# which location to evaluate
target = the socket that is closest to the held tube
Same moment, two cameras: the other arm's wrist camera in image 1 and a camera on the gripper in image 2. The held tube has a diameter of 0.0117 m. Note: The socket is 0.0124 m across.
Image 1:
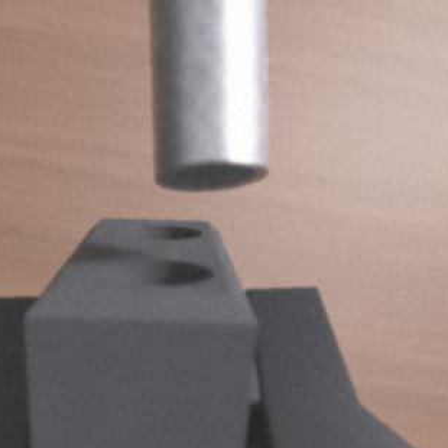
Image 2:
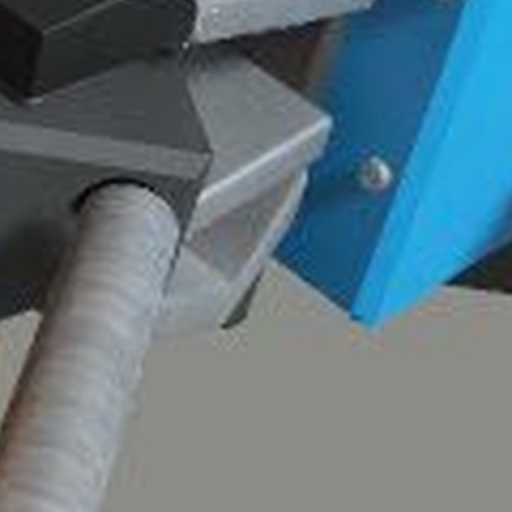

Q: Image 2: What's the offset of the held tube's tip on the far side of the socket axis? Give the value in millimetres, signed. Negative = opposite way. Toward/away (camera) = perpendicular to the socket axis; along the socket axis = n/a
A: -5.4
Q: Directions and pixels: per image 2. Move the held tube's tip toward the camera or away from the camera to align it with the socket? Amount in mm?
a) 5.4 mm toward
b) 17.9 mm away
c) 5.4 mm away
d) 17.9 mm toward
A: c
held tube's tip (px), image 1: (210, 177)
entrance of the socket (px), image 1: (155, 271)
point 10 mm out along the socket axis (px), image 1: (159, 172)
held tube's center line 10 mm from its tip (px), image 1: (208, 76)
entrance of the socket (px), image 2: (115, 220)
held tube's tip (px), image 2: (128, 228)
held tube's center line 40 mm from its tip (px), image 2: (53, 454)
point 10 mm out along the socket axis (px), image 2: (129, 269)
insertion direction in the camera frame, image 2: [-0.05, -0.52, 0.85]
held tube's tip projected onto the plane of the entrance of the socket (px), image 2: (114, 182)
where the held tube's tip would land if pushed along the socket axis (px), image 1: (204, 269)
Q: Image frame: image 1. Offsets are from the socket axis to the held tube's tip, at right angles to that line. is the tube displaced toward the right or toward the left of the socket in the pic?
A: toward the right
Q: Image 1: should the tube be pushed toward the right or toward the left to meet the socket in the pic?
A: toward the left
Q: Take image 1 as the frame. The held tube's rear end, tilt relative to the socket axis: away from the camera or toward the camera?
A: away
